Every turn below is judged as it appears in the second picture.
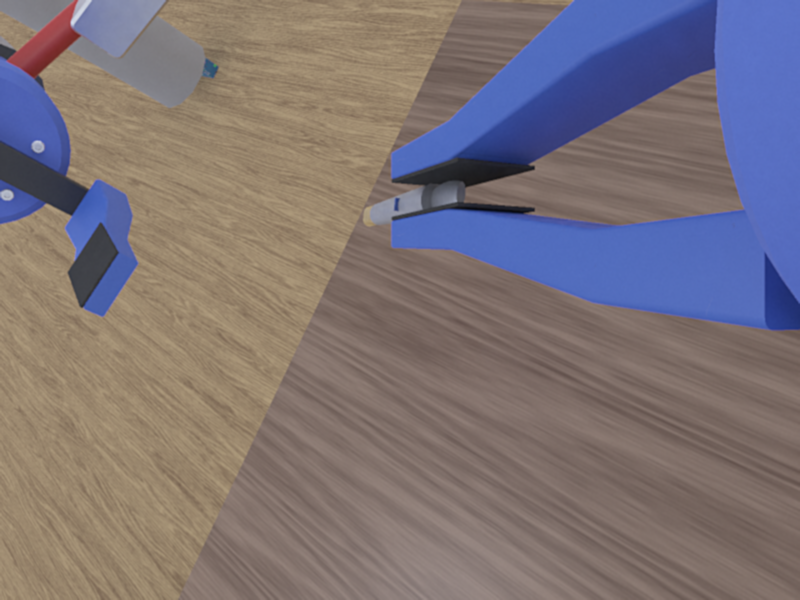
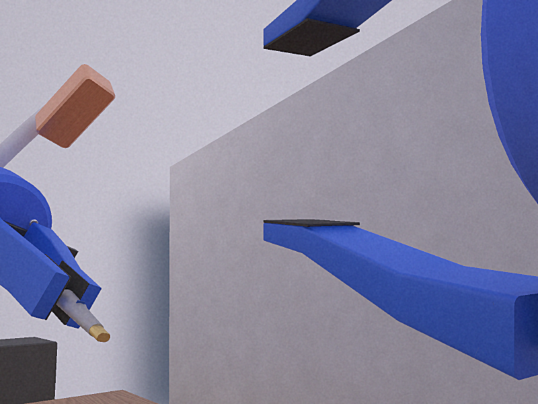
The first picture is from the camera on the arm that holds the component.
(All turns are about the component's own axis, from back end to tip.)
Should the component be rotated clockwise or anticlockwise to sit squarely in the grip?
clockwise
